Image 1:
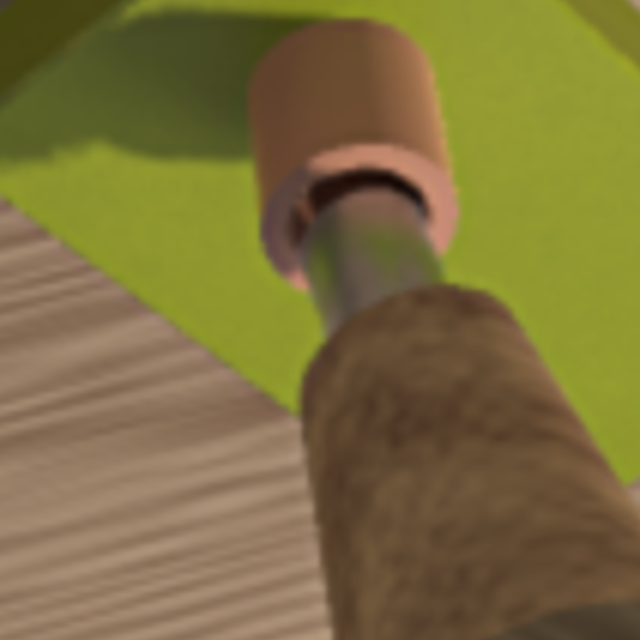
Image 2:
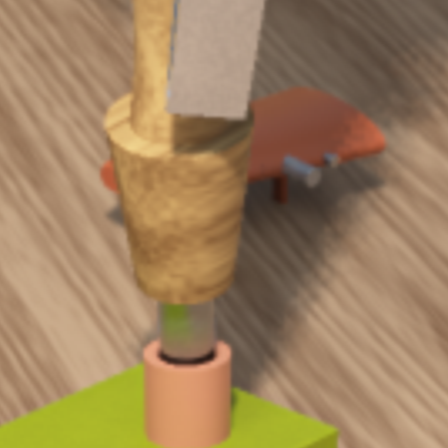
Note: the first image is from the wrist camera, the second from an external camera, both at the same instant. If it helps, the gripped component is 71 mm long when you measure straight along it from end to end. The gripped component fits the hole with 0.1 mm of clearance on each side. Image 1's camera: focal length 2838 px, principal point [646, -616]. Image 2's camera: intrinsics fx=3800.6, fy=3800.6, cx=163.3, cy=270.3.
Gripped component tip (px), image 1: [360, 237]
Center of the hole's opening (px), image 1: [359, 222]
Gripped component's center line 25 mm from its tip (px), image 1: [477, 549]
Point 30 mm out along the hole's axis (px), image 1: [414, 604]
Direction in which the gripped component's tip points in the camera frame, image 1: [-0.35, -0.46, 0.82]
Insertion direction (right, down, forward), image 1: [-0.19, -0.44, 0.88]
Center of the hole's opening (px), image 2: [187, 352]
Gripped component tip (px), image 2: [186, 344]
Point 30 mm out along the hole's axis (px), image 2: [185, 161]
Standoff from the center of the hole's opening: 1.3 mm
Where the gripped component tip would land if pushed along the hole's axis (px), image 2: [187, 352]
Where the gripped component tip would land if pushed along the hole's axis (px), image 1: [358, 223]

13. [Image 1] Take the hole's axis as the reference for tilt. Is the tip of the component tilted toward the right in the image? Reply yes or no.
no

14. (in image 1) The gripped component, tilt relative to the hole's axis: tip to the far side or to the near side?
Near side

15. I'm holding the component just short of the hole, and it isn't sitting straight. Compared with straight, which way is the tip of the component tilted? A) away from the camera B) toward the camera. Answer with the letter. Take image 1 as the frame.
B

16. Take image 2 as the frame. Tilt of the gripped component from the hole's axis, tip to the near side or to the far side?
Far side

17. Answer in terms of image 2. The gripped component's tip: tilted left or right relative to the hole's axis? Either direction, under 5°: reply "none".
none

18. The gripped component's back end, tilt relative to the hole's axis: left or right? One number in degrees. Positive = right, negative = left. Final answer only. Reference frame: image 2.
-1.3
